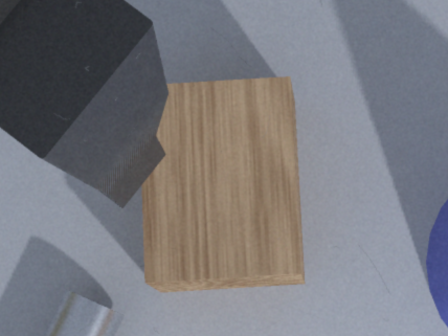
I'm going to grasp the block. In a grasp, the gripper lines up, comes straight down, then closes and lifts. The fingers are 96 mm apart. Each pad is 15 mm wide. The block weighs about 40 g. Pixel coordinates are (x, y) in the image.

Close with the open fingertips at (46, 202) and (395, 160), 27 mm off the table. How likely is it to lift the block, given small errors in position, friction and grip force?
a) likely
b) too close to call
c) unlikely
b
